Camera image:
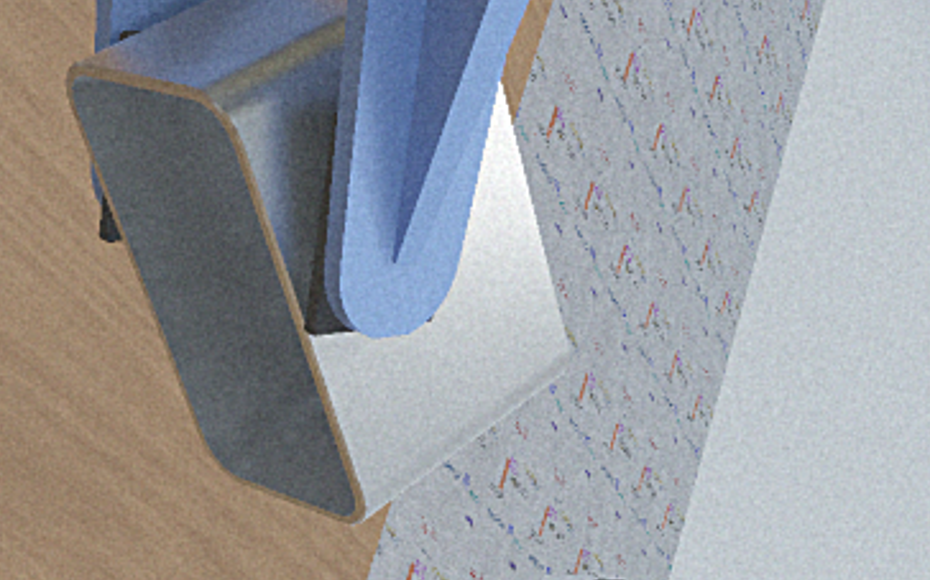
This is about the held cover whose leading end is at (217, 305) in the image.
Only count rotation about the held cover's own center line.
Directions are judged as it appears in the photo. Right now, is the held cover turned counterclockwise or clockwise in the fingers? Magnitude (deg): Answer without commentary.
Counterclockwise, 8 degrees

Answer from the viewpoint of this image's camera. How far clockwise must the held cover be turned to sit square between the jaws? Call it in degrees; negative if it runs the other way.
8
